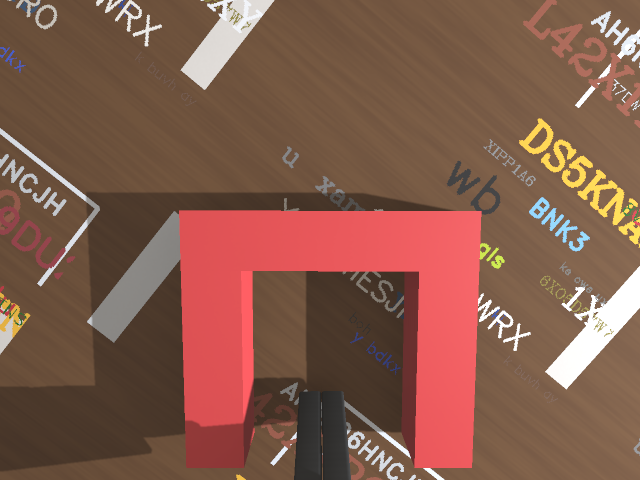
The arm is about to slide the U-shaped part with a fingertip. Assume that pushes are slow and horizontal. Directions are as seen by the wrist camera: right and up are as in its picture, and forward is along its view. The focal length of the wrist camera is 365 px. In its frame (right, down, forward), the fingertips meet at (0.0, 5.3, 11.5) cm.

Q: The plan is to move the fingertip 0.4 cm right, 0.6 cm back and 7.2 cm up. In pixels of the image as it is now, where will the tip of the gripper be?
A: (334, 174)

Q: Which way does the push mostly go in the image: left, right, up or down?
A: up

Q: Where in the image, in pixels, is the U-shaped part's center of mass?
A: (329, 309)

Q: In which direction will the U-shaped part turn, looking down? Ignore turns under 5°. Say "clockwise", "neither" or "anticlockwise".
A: neither

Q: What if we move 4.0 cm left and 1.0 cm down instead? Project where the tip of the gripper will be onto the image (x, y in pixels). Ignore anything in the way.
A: (193, 438)
